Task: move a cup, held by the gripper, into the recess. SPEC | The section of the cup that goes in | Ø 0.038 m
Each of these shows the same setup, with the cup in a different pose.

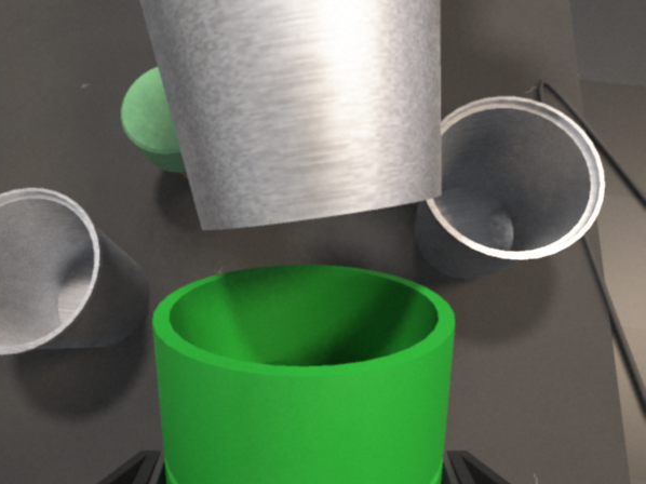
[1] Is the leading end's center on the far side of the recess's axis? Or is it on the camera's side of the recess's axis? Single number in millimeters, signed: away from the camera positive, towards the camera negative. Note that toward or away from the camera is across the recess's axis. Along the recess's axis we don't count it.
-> 4.6
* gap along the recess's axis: 14.3 mm

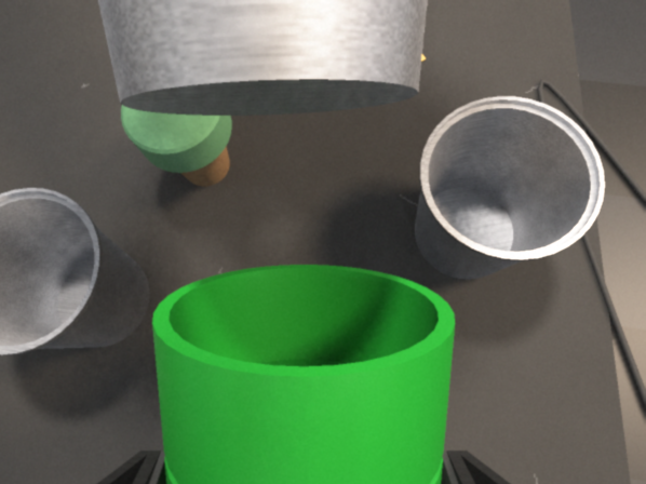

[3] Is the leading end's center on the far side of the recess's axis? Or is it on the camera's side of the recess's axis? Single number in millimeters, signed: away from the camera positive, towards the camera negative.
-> -4.7
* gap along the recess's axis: 30.4 mm

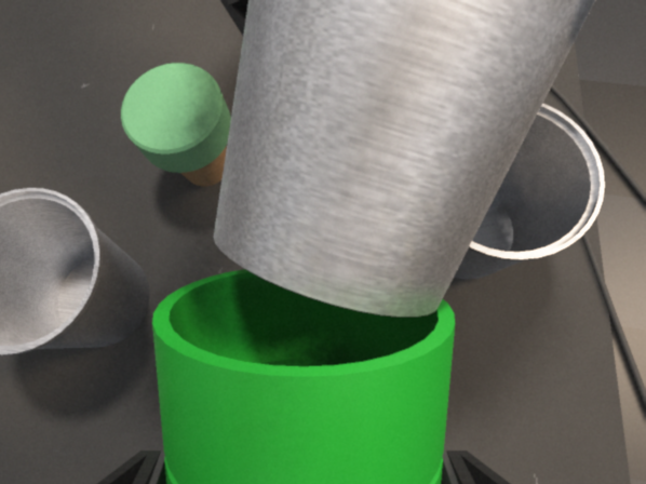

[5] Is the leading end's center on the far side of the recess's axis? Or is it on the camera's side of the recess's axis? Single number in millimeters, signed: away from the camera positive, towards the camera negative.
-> 4.3
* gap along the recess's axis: 5.5 mm
